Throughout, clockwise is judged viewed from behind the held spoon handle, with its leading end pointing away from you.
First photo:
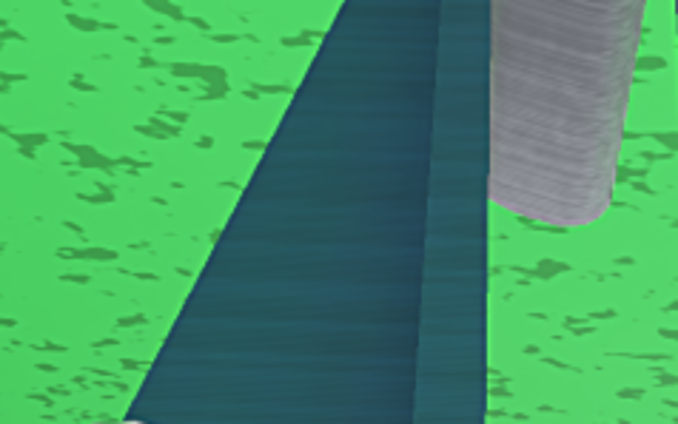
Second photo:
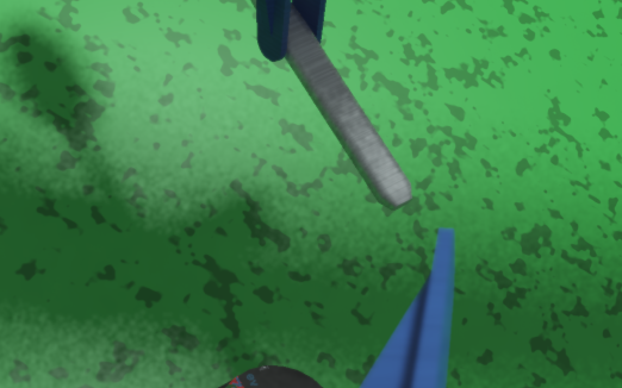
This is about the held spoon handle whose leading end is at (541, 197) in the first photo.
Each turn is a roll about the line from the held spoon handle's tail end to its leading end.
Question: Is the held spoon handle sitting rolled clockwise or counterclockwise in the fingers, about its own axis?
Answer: clockwise
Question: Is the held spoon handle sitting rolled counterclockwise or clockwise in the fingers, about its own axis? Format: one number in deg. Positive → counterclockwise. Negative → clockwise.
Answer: -16
